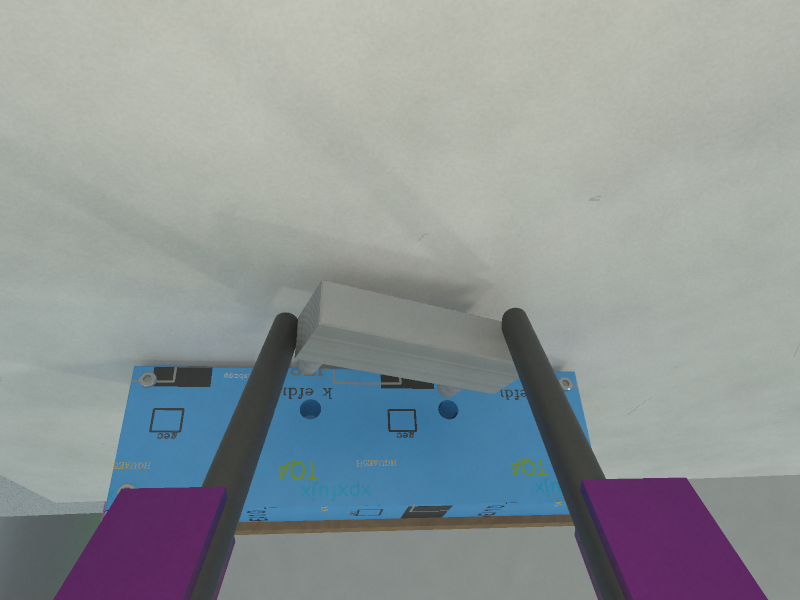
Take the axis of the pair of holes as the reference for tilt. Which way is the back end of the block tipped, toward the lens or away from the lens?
Away from the lens
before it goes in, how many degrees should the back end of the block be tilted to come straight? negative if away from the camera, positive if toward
+5°
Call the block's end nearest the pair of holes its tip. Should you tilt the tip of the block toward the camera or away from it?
away
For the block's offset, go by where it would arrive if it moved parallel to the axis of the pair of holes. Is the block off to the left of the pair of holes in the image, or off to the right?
It's off to the left.
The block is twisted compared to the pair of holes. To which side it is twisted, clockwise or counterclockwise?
Clockwise
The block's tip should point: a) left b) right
b
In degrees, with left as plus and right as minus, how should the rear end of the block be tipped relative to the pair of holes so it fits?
+16°
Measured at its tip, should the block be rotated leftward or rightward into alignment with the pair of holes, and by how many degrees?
Rightward, 16°
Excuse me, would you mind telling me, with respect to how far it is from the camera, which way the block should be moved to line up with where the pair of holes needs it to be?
Nearer the camera
